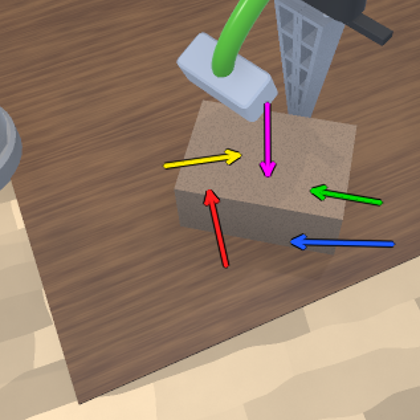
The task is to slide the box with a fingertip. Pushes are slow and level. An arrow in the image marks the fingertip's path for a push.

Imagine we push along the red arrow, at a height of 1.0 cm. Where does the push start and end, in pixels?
From [226, 265] to [209, 192]

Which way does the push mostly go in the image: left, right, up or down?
up

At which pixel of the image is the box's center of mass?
[267, 176]

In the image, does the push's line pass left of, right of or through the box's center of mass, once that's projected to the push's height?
Left of it

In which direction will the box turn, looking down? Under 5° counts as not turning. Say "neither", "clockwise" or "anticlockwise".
clockwise
